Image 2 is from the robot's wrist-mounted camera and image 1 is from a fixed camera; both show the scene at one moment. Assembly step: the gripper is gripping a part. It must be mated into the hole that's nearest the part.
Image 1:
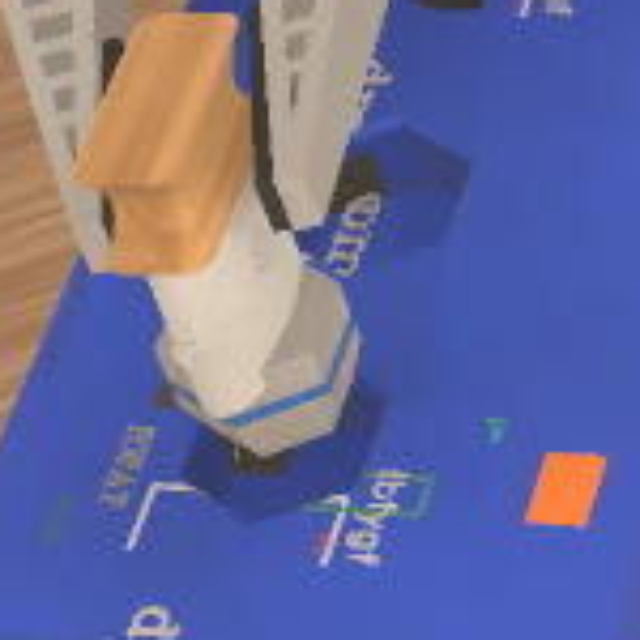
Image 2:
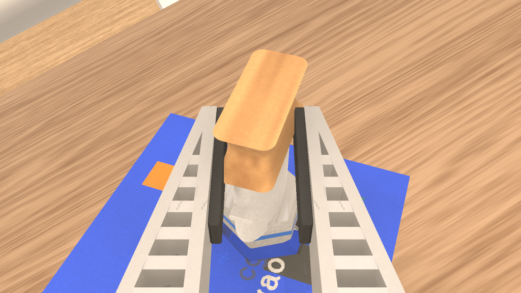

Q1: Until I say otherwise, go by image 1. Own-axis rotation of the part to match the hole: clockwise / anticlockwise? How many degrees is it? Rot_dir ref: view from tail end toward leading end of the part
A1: Clockwise, 2°
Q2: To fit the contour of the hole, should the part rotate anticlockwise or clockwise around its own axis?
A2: Clockwise
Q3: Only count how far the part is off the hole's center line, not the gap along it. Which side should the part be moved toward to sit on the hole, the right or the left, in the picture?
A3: left
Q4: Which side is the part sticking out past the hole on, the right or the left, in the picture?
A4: right
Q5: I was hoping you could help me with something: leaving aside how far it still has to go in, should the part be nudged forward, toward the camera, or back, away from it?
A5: forward
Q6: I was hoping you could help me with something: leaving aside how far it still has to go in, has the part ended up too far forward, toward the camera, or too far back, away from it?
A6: back
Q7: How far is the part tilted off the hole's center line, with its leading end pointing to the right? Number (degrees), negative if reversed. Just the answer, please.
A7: -1
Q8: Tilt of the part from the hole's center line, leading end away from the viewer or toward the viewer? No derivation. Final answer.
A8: Toward
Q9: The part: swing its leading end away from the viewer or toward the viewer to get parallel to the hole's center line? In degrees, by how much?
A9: Away, 3°
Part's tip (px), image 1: (282, 402)
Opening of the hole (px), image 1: (280, 435)
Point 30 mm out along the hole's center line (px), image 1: (206, 273)
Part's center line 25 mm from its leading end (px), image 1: (222, 259)
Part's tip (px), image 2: (261, 221)
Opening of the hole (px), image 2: (266, 222)
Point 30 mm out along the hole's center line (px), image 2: (268, 155)
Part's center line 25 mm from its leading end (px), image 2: (262, 170)
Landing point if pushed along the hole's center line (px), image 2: (261, 228)
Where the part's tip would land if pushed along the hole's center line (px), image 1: (290, 420)
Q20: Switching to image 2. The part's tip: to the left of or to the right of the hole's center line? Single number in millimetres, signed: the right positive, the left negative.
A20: -1.4
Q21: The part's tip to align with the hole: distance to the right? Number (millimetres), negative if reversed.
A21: 1.4
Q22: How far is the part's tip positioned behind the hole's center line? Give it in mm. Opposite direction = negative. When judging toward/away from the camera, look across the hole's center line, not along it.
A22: -2.3
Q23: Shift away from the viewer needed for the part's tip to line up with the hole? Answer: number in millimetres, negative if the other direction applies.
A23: 2.3
